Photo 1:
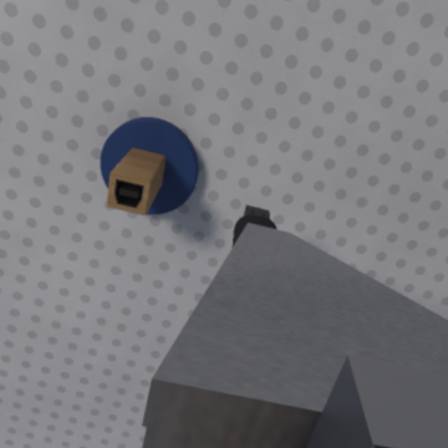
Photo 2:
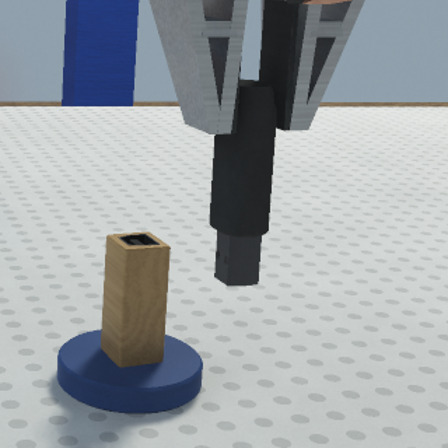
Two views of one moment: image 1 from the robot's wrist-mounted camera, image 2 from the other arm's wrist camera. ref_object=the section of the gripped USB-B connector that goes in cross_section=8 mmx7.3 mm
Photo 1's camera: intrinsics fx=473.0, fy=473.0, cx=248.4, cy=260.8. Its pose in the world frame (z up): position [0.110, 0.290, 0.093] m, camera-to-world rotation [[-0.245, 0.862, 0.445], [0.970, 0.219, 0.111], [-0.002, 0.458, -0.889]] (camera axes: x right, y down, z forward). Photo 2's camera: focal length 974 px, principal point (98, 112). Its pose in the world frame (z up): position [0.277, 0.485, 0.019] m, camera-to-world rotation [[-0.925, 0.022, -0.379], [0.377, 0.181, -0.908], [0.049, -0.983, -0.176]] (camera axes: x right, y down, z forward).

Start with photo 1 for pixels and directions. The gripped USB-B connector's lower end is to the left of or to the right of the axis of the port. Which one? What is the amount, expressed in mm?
right, 42 mm
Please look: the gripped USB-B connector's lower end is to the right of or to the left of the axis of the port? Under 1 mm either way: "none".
right
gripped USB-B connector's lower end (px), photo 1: (255, 217)
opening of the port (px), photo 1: (128, 194)
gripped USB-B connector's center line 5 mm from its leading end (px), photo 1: (255, 223)
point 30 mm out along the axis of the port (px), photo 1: (103, 230)
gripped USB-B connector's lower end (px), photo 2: (234, 280)
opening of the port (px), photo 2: (138, 240)
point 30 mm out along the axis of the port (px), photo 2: (144, 127)
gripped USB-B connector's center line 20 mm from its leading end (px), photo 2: (240, 193)
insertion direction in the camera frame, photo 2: [-0.05, 0.98, 0.18]
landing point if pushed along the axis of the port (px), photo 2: (233, 296)
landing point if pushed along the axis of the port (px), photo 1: (254, 213)
